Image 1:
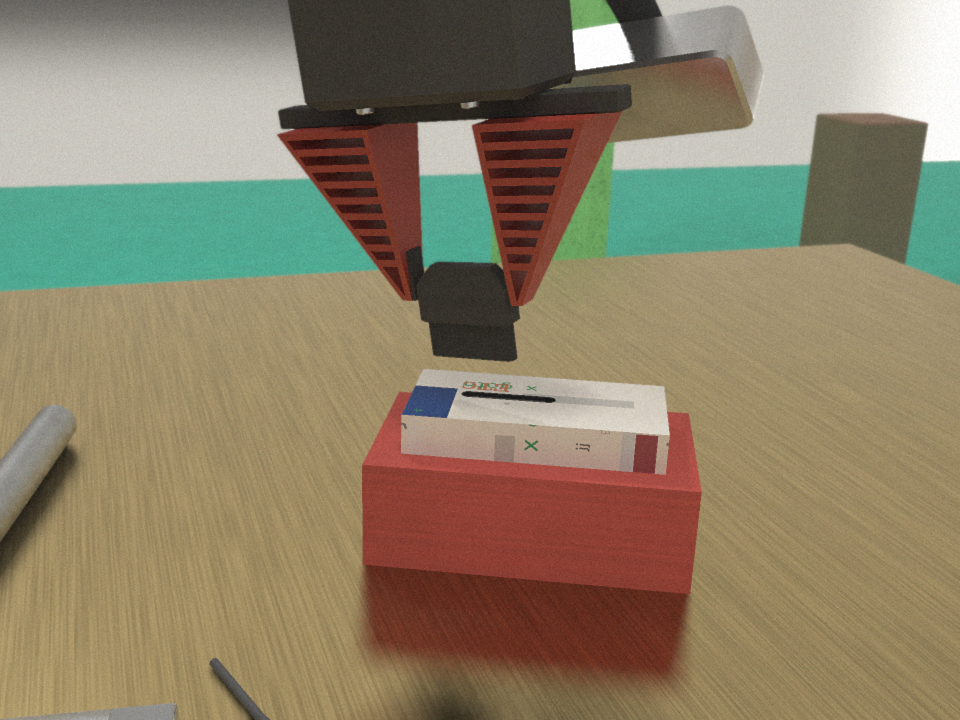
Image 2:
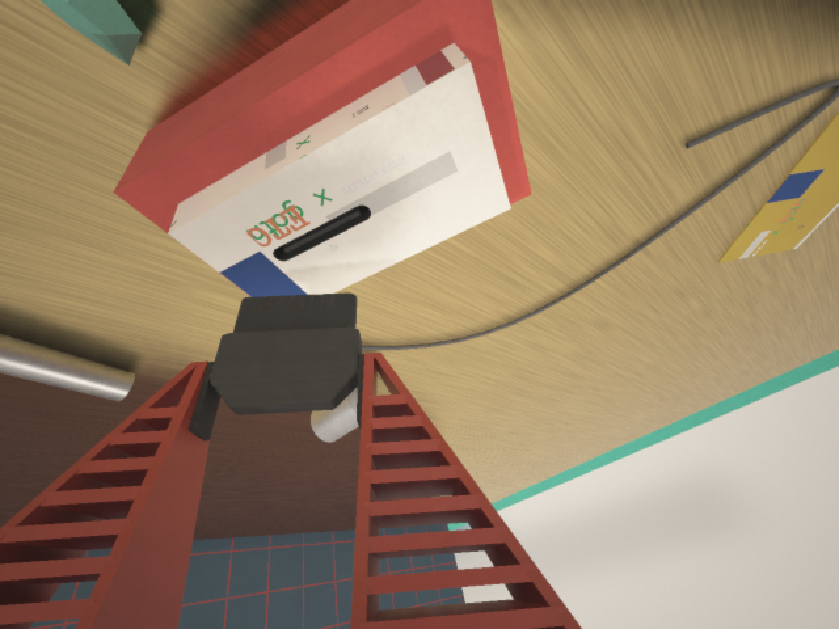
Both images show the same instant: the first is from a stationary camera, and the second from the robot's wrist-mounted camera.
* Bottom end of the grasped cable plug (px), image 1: (474, 356)
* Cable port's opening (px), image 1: (508, 396)
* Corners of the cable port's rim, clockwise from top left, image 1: (463, 390), (555, 397), (554, 403), (461, 396)
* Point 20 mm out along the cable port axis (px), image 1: (511, 335)
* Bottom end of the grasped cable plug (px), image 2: (300, 299)
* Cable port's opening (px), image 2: (321, 234)
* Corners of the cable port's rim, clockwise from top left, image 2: (269, 251), (364, 202), (373, 216), (282, 263)
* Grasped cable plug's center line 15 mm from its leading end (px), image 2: (292, 351)
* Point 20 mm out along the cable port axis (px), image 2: (324, 288)
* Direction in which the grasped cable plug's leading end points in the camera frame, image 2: [-0.06, -0.81, 0.58]
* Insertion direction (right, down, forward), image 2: [-0.20, -0.76, 0.62]
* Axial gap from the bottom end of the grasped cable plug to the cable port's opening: 14.1 mm
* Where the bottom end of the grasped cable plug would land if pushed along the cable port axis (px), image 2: (300, 262)
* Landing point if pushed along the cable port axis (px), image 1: (473, 400)
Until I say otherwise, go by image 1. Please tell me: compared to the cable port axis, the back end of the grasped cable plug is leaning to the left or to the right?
Left
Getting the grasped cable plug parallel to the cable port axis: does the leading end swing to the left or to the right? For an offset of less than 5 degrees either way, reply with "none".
Left
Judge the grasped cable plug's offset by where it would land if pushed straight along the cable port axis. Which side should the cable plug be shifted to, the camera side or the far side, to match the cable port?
The far side, 3.9 mm.
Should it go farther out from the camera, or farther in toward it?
Farther out from the camera, 3.9 mm.
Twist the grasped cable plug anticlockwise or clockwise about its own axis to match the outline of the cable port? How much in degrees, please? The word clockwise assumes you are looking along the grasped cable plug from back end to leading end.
Anticlockwise, 24 degrees
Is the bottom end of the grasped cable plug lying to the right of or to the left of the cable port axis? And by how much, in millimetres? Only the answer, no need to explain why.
Left, 10.8 mm
